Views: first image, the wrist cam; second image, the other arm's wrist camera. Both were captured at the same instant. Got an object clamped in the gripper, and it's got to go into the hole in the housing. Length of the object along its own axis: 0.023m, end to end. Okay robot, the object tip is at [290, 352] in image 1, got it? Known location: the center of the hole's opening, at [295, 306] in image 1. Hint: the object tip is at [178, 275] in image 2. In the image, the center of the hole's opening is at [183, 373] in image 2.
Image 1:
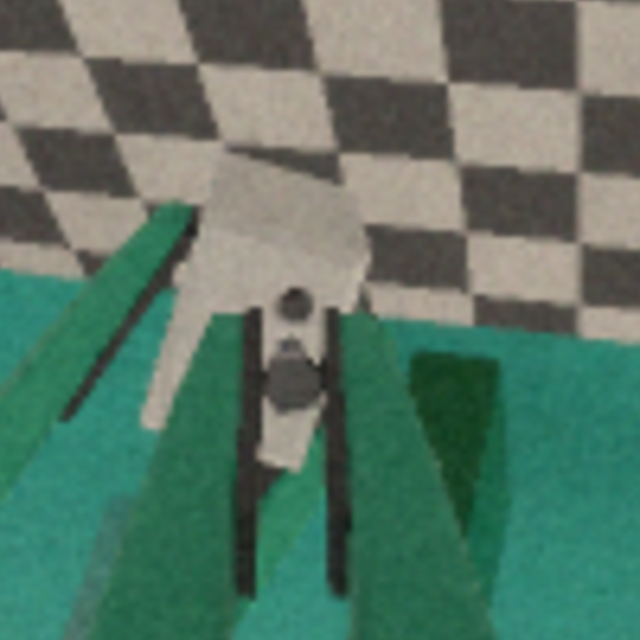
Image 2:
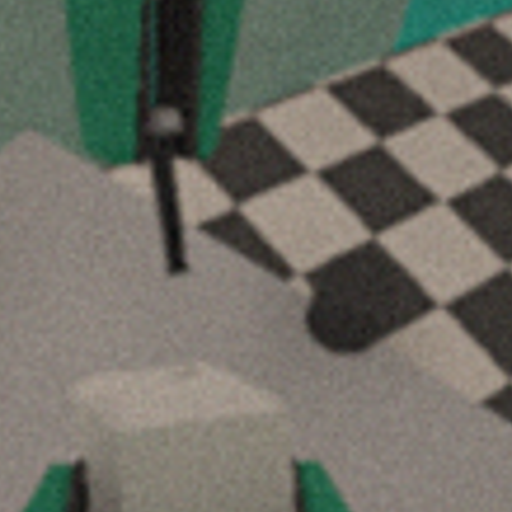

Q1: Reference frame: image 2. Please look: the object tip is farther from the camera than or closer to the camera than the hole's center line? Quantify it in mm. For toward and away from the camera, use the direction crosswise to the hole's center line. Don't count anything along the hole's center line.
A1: closer, 2.1 mm
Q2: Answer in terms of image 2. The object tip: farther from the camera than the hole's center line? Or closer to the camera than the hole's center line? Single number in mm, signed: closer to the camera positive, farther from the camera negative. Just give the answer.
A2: 2.1
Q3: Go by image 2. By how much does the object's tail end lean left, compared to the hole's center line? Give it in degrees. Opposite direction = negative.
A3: 4
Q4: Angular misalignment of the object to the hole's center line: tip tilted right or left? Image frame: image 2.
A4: right
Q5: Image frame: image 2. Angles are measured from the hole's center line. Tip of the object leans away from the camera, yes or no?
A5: No
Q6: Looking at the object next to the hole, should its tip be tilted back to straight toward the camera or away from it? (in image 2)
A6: Its tip should be tilted back away from the camera.
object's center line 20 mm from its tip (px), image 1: [291, 379]
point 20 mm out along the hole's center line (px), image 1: [296, 350]
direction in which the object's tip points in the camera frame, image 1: [0.03, 0.01, 1.00]
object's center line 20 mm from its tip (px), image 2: [157, 134]
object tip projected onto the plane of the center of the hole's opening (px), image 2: [186, 375]
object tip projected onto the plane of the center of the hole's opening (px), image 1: [289, 321]
